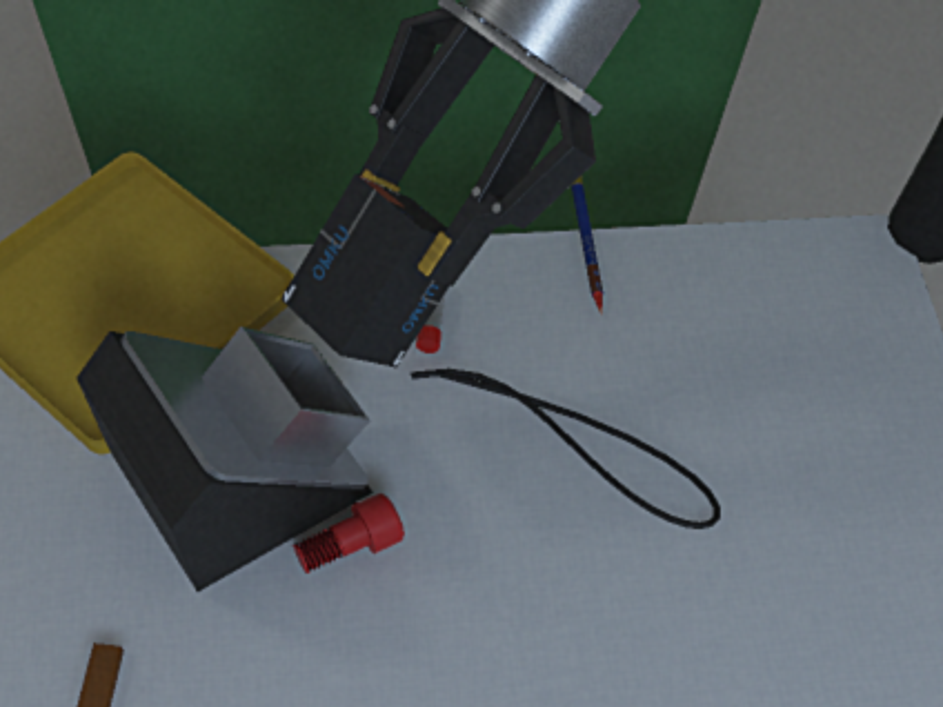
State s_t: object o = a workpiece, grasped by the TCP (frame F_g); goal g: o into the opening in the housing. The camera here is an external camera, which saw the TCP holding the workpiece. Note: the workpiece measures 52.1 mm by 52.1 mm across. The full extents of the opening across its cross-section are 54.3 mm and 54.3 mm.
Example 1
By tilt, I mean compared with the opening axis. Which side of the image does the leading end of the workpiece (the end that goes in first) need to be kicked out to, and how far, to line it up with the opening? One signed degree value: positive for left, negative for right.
7°
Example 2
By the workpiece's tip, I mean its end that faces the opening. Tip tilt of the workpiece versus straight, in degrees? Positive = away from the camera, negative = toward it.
-4°
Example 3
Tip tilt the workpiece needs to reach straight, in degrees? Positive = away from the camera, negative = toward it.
+4°
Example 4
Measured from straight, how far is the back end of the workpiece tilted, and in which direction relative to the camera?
4°, away from the camera
